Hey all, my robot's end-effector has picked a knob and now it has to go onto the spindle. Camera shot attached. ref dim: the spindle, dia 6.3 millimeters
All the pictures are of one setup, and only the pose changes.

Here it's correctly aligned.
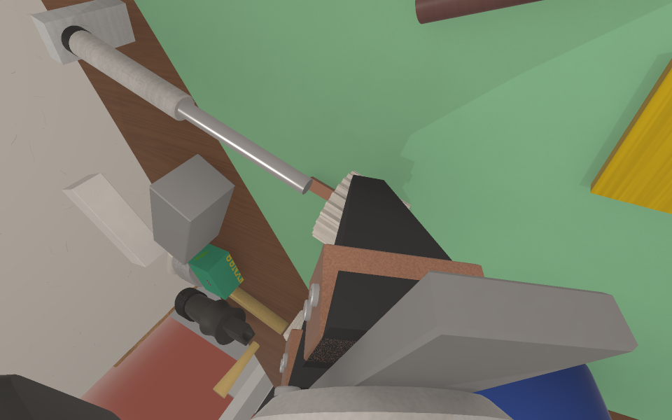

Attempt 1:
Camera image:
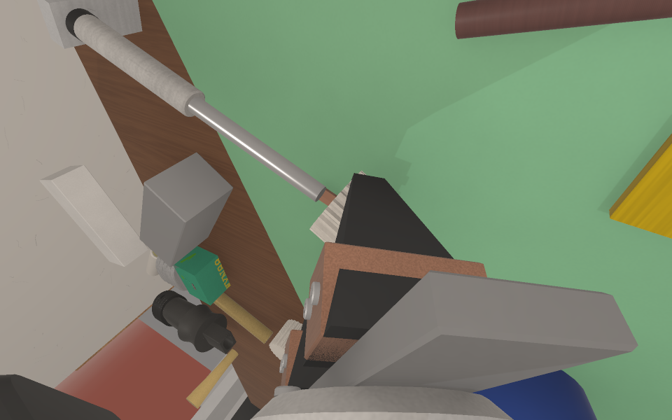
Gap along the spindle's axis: 5.1 mm

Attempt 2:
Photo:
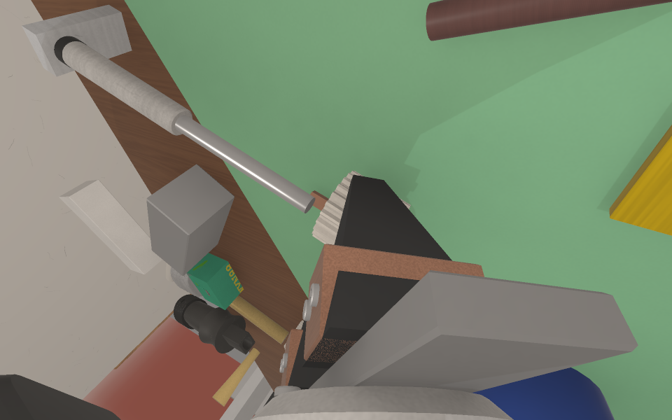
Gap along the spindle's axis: 5.9 mm

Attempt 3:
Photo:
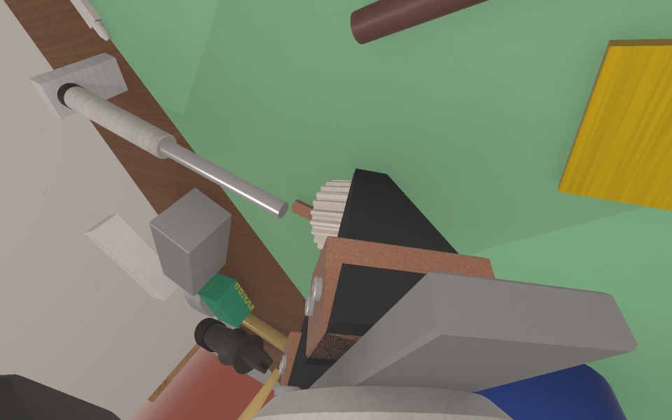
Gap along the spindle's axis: 16.0 mm

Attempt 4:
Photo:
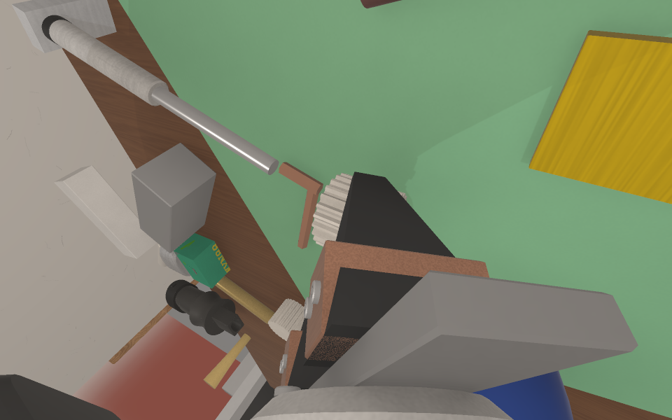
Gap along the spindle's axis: 27.2 mm

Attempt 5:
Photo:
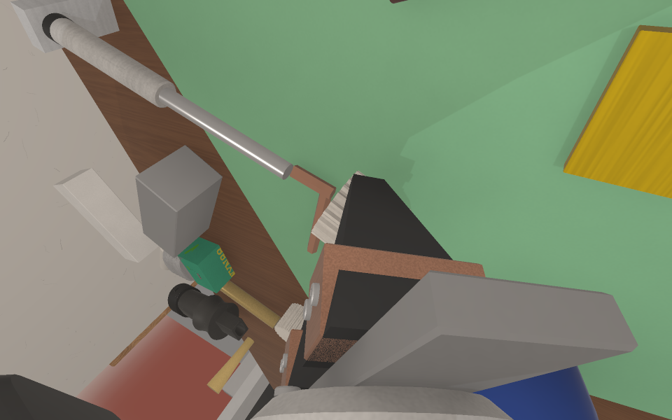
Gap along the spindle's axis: 19.9 mm

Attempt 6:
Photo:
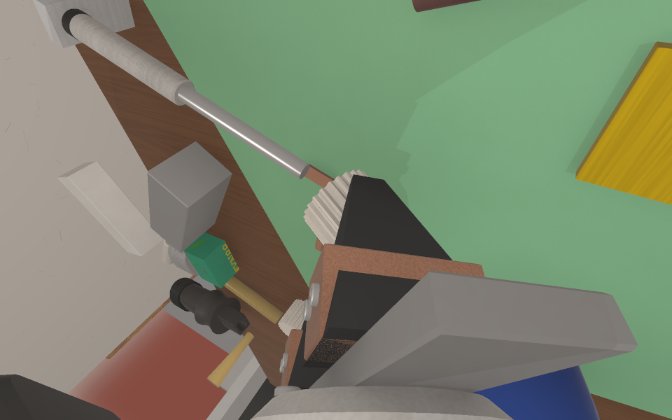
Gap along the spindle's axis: 14.6 mm

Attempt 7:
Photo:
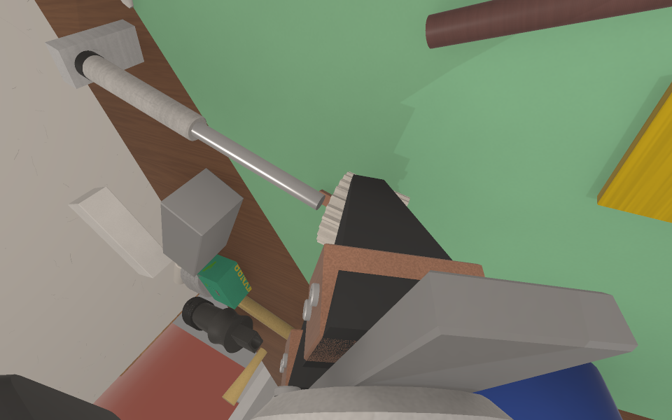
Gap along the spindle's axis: 5.7 mm
